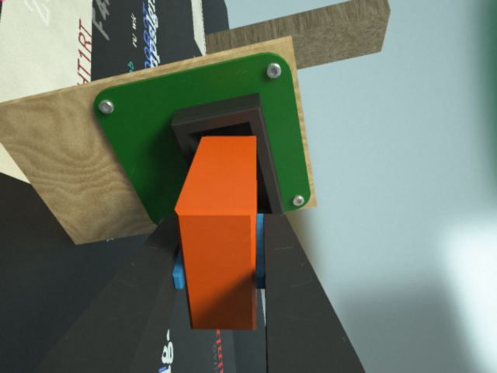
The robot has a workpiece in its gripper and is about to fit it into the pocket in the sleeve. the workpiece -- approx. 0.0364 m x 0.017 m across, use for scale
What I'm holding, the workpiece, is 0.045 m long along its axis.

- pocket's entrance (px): (233, 177)
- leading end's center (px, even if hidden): (231, 185)
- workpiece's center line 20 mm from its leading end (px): (227, 218)
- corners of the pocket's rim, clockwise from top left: (186, 133), (249, 121), (272, 214), (220, 223)
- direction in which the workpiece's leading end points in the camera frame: [0.02, -0.48, 0.88]
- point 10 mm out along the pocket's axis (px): (231, 195)
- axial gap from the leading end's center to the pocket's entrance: 5 mm
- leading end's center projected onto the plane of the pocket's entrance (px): (232, 177)
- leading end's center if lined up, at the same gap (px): (232, 185)
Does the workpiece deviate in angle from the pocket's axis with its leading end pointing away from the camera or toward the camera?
away
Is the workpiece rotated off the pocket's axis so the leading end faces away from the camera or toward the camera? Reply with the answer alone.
away
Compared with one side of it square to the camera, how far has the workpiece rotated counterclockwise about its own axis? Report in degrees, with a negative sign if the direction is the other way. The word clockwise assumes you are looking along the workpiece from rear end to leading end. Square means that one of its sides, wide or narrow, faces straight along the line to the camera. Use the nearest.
9
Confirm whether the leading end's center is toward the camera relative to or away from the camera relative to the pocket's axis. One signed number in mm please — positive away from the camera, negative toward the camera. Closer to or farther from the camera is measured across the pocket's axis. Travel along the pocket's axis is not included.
0
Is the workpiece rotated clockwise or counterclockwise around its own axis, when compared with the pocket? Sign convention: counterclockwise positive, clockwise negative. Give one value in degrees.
-12
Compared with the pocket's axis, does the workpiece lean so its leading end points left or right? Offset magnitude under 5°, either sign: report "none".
none
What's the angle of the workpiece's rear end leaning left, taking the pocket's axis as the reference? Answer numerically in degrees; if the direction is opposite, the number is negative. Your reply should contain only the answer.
1
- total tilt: 9°
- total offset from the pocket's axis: 0 mm
